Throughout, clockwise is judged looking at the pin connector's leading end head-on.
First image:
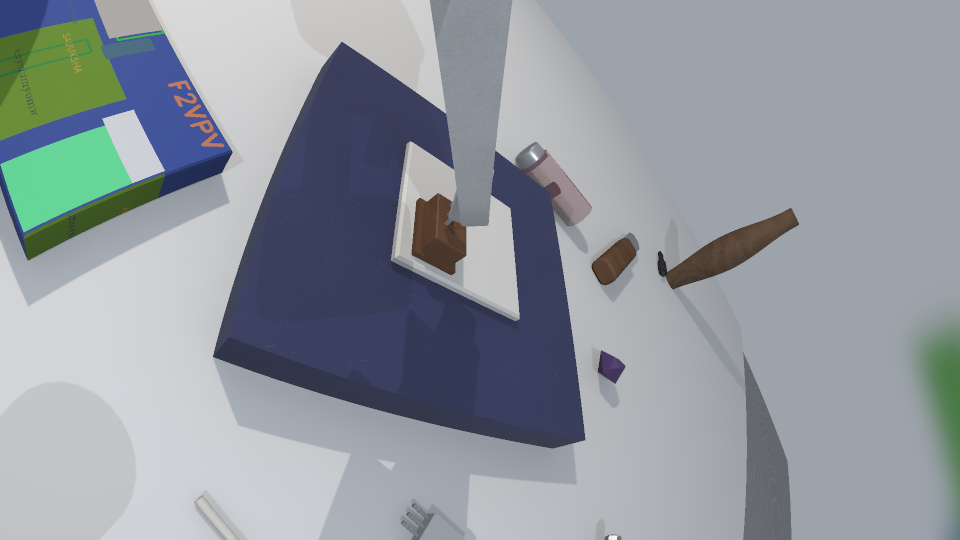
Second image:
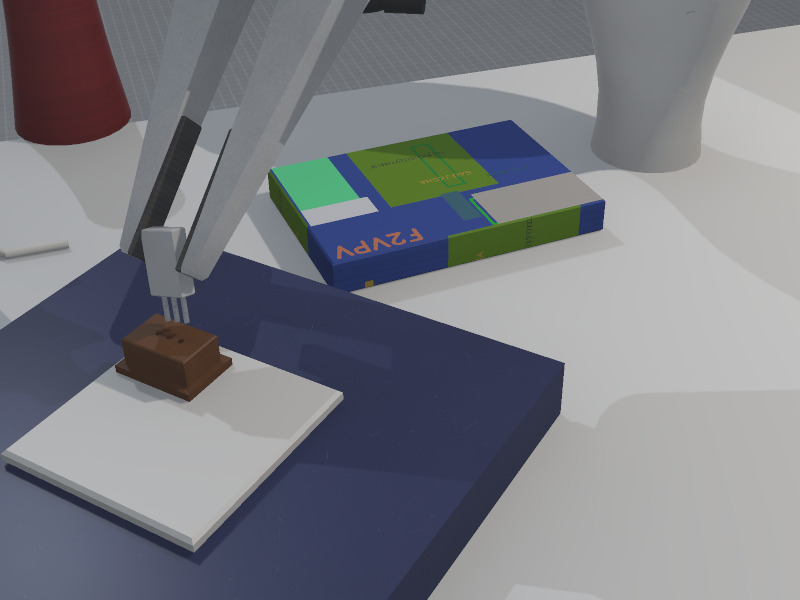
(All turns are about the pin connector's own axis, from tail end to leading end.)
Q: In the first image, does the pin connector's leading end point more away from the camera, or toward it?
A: away
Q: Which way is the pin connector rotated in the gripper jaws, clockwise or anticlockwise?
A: anticlockwise
